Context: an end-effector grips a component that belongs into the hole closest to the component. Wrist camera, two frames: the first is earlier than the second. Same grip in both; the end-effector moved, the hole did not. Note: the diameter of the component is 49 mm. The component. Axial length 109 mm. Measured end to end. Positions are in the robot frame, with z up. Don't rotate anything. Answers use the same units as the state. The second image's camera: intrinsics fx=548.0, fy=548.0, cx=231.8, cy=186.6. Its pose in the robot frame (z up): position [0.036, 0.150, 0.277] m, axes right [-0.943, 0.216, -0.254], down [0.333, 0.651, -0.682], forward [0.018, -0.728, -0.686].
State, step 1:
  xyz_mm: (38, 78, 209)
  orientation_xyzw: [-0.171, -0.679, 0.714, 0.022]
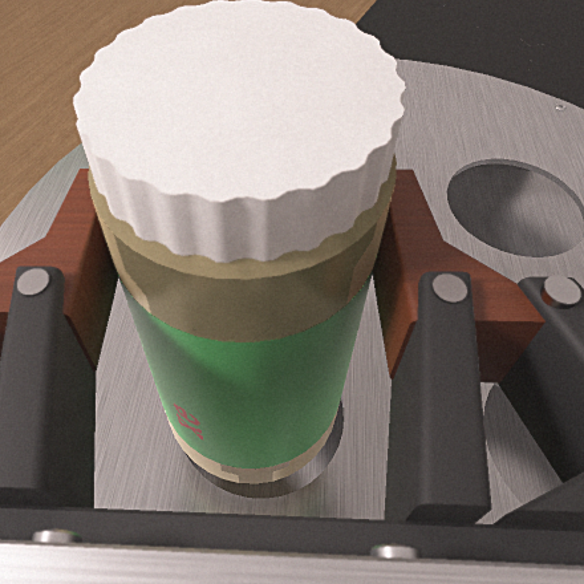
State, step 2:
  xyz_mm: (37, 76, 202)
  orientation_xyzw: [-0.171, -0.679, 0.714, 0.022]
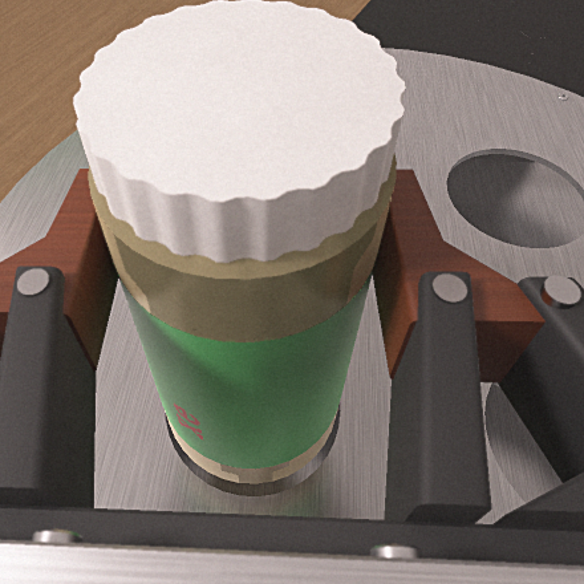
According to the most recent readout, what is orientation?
[-0.171, -0.679, 0.714, 0.022]
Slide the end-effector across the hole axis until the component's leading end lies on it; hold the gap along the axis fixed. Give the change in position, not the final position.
(-1, -2, 0)
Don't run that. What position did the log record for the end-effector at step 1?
(38, 78, 209)
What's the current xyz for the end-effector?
(37, 76, 202)
